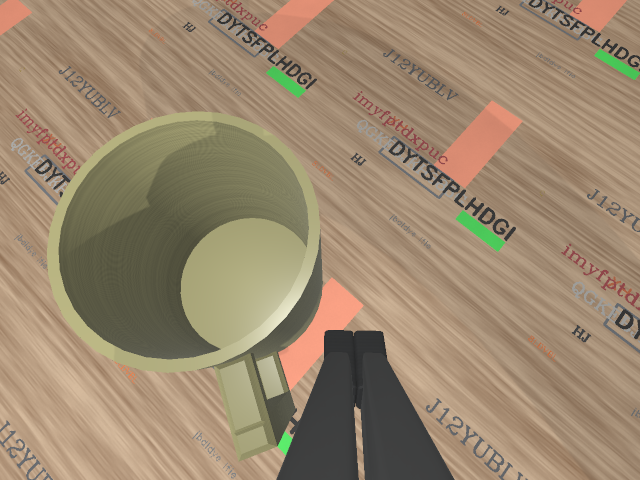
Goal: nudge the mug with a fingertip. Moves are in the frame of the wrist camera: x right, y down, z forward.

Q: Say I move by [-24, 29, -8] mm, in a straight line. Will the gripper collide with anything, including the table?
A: Yes

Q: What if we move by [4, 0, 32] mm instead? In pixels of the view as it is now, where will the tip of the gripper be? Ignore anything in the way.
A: [355, 321]

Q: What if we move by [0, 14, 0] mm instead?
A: [352, 379]
